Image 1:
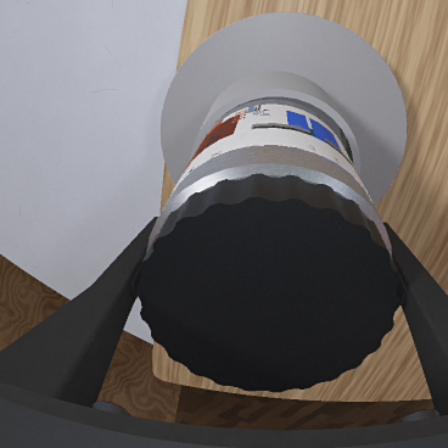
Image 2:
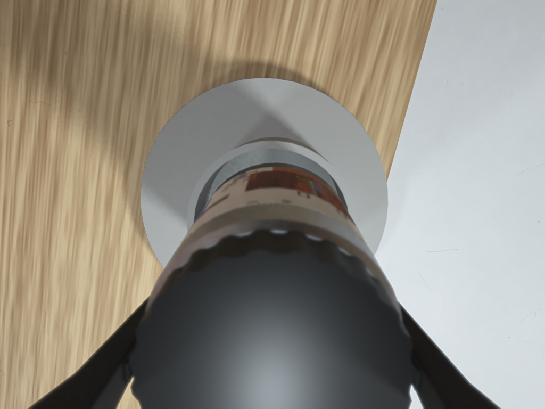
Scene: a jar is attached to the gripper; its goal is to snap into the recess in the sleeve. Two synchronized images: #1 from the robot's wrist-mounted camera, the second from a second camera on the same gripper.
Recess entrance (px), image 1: (275, 173)
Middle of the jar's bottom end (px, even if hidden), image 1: (271, 172)
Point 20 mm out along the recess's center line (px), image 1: (276, 195)
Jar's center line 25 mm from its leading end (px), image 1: (270, 197)
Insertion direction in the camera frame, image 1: [0.00, -0.34, 0.94]
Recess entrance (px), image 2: (271, 227)
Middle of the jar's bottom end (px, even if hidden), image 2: (275, 234)
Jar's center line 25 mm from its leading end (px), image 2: (274, 258)
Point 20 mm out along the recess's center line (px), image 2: (269, 240)
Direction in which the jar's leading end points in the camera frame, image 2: [0.01, -0.28, 0.96]
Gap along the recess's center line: 4 mm
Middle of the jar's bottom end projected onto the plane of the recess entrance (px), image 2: (275, 232)
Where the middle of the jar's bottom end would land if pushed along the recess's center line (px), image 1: (271, 168)
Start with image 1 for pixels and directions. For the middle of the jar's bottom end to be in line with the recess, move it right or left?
Right
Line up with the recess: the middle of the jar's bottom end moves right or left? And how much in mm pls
2 mm right
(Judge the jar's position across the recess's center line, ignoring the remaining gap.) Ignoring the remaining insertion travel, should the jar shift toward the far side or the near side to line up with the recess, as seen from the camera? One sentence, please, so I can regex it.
It should shift toward the far side.
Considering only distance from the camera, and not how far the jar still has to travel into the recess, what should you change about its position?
Move it farther from the camera
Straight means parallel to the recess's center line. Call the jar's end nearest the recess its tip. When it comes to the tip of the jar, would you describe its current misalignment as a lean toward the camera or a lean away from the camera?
Away
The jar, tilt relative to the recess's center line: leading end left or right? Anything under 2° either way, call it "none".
none
